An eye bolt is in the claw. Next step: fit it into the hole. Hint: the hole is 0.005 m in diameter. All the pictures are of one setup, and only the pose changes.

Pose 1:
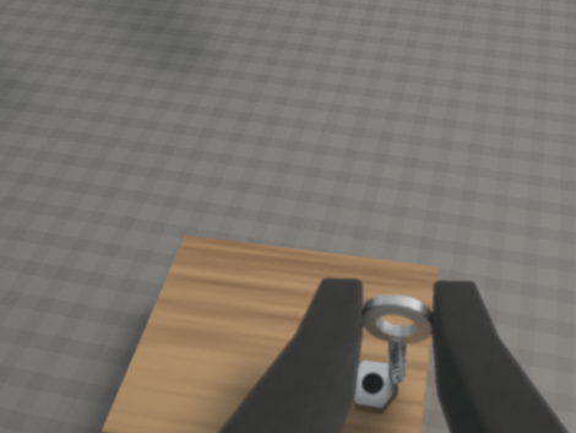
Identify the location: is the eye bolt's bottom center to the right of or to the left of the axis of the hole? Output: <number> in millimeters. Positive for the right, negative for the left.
5.4
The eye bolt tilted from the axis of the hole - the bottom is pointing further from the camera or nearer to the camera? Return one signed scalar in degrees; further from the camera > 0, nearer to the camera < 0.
-2
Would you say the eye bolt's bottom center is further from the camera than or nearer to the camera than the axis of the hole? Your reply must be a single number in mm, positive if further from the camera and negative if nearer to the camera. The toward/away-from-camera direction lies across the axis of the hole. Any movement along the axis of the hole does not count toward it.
0.9
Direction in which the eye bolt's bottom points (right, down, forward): [0.01, 0.71, 0.70]

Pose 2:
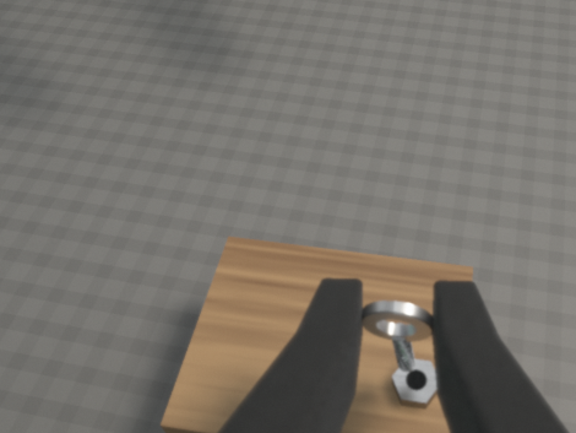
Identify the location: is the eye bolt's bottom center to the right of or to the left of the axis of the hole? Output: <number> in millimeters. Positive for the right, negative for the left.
-2.4
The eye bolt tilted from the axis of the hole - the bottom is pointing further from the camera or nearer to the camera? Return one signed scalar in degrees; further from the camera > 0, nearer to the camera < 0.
4
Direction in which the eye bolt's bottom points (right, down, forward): [0.11, 0.61, 0.78]
